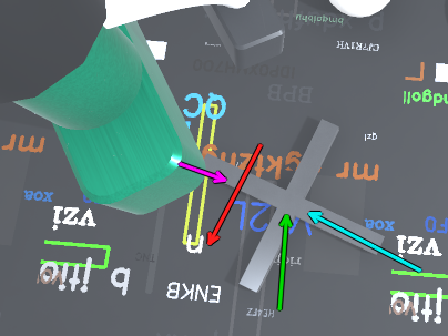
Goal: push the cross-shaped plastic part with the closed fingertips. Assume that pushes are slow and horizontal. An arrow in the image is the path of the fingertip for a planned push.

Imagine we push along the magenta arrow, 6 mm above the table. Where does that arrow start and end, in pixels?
From (180, 164) to (224, 179)

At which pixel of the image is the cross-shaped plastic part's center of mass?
(291, 203)

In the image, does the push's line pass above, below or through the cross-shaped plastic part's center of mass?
Through it

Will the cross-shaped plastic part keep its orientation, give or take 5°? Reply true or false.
true
